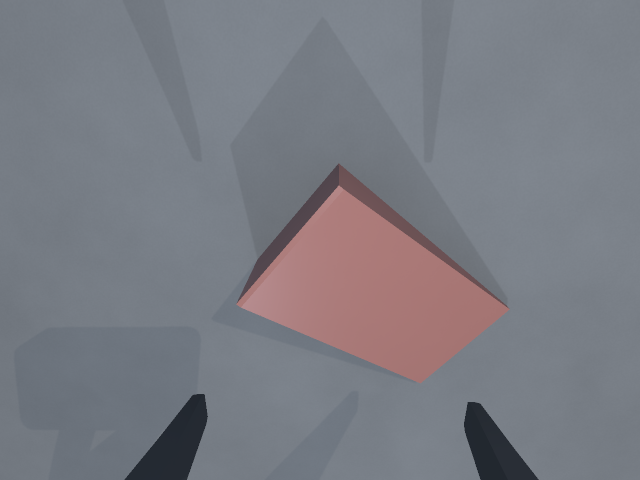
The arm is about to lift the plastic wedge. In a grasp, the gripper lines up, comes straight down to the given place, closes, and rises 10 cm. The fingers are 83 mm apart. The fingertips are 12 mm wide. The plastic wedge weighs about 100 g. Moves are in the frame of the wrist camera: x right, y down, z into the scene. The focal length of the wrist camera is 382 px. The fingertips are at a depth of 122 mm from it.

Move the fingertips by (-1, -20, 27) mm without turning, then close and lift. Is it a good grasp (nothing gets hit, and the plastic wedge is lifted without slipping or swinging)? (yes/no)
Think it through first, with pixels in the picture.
Open fingertips: (224, 324) and (437, 328)
Their height above the table: 25 mm
Way in: clear.
The fingers overlap it by 7 mm from their tips.
They meet a corner or a slope.
That's too steep for friction to hold.
Answer: no

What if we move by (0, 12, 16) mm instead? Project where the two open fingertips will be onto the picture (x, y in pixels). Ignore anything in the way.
(219, 419) and (448, 426)

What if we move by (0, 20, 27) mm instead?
(226, 425) and (438, 432)

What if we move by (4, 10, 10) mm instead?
(225, 420) and (465, 428)
